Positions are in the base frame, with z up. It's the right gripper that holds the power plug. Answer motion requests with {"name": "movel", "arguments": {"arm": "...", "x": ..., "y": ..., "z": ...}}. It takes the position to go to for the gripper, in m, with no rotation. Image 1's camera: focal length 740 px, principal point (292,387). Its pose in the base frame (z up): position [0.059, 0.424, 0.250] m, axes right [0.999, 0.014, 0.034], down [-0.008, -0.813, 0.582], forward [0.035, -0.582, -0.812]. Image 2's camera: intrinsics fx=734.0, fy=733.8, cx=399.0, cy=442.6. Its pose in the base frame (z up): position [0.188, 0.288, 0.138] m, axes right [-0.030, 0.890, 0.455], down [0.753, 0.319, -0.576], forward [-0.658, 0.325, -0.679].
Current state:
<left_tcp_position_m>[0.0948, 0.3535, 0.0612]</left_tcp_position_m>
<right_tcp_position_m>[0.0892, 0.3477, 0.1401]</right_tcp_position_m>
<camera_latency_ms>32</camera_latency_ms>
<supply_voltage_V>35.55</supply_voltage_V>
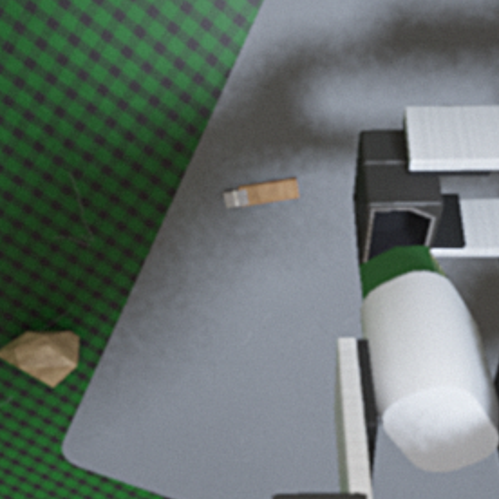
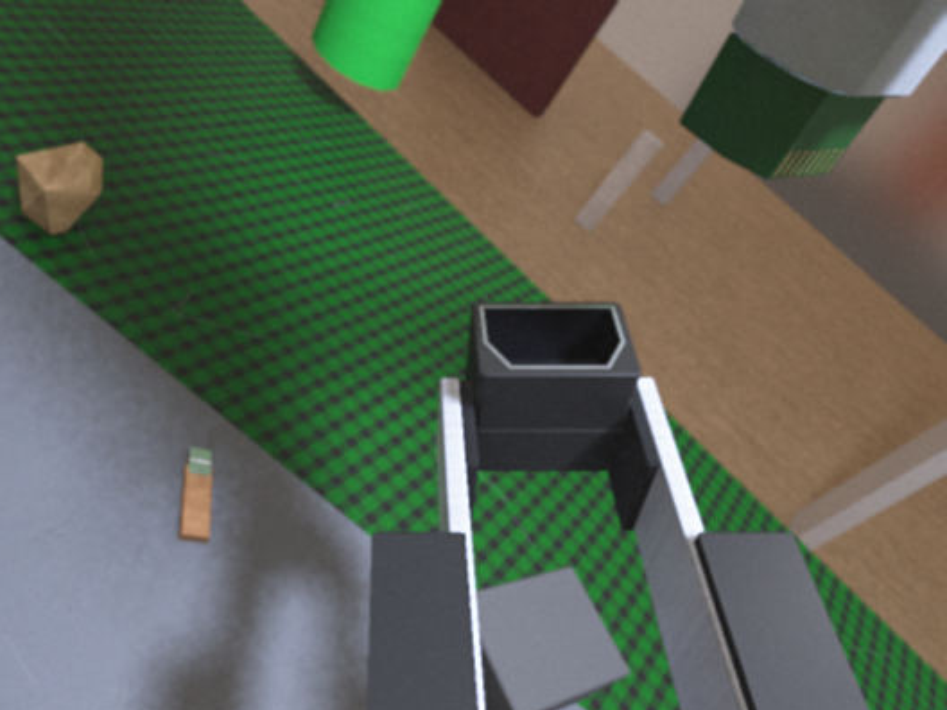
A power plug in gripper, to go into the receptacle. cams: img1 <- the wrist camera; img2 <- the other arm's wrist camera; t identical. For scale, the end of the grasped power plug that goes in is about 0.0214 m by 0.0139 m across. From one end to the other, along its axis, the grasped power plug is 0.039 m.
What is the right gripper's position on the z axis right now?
0.1401
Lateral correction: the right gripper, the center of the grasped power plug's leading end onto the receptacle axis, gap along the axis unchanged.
{"name": "movel", "arguments": {"arm": "right", "x": 0.0928, "y": 0.3264, "z": 0.1292}}
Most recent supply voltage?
35.55 V
